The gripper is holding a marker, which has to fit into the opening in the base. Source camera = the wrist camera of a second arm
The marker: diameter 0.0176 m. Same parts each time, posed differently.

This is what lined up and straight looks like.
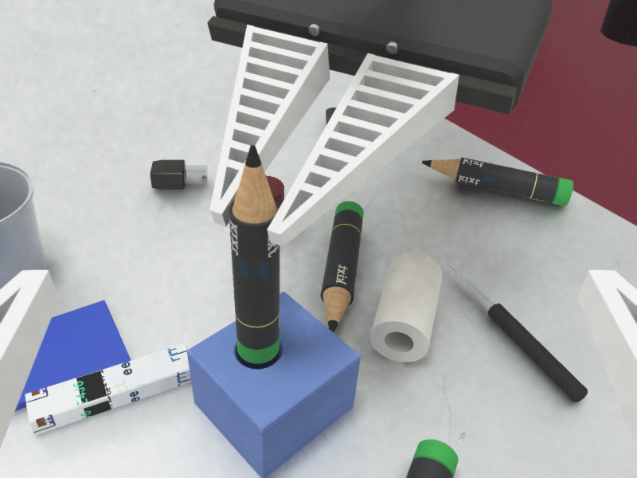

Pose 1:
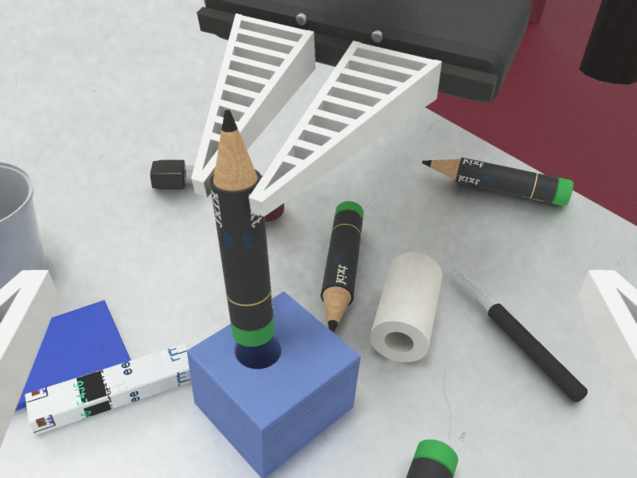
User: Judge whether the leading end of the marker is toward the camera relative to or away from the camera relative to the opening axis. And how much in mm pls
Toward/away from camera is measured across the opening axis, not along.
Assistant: Away, 2 mm
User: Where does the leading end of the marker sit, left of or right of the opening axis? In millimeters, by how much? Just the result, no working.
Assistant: Left, 2 mm
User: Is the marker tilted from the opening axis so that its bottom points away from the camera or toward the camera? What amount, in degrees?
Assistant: Toward, 4.2°
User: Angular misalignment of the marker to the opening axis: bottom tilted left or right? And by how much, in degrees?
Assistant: Right, 3.4°

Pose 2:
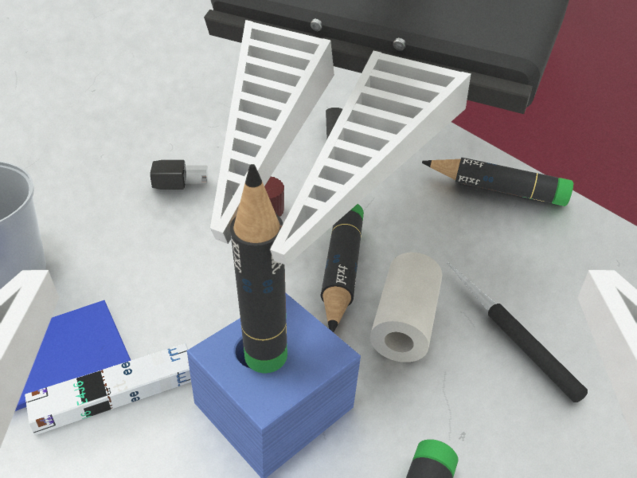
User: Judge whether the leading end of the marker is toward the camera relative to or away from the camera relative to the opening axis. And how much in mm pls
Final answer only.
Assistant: Toward, 5 mm
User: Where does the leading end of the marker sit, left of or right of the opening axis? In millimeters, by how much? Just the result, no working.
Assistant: Right, 3 mm
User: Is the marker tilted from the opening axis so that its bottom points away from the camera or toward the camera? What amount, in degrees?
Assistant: Away, 3.9°
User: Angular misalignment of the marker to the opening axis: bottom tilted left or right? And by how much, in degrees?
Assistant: Right, 1.9°

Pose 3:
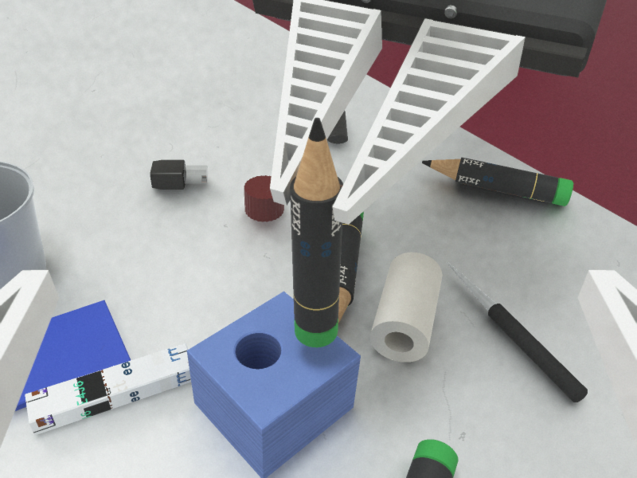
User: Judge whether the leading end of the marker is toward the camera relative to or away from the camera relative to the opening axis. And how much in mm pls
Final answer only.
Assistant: Toward, 2 mm
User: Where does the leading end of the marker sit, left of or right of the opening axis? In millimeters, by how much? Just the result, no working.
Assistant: Right, 24 mm
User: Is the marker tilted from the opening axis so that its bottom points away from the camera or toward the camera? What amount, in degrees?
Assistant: Away, 1.4°
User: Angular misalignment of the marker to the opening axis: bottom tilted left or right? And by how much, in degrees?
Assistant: Right, 2.4°

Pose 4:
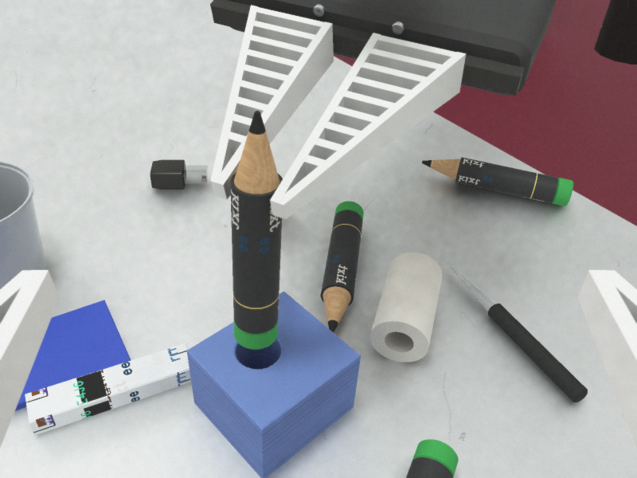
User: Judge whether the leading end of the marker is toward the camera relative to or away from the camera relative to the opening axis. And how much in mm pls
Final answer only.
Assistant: Toward, 2 mm
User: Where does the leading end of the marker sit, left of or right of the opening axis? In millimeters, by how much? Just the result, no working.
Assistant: Left, 1 mm
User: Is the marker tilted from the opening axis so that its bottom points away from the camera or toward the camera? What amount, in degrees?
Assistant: Toward, 2.3°
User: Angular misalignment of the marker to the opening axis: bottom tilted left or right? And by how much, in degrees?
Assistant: Left, 1.5°
